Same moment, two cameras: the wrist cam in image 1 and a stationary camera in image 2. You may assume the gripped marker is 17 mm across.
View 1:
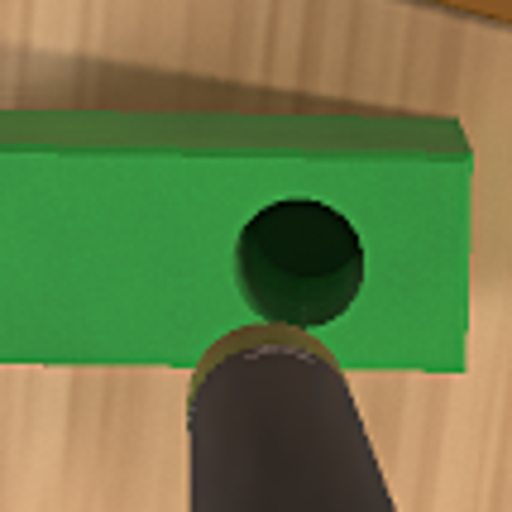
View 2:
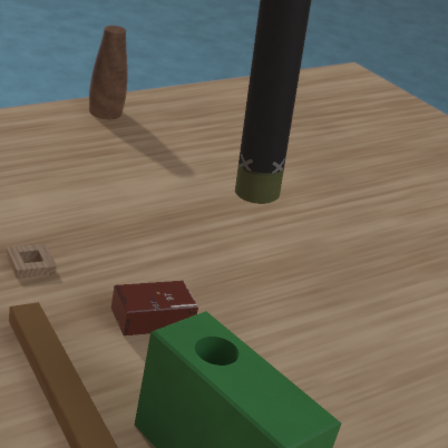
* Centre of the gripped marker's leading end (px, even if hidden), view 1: x=267, y=398
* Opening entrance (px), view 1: x=298, y=264
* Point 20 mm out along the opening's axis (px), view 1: x=292, y=288
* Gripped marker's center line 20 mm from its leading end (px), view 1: x=277, y=446
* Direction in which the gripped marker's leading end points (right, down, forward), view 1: [-0.10, -0.22, 0.97]
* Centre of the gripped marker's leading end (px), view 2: x=256, y=195
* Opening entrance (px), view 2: x=216, y=350
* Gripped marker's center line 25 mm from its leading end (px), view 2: x=266, y=132
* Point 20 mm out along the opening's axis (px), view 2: x=225, y=313
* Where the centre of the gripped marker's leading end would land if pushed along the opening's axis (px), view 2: x=219, y=349
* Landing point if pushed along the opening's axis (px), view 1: x=298, y=276

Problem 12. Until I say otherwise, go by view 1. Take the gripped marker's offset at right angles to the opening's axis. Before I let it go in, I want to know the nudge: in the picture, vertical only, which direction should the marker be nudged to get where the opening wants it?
Up

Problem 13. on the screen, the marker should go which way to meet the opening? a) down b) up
b

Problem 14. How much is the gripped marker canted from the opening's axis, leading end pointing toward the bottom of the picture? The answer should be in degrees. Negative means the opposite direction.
0

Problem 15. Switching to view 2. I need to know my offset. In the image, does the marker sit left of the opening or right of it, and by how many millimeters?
Right of it, 1.1 mm

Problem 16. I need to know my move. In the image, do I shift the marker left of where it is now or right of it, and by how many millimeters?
Left of it, 1.1 mm
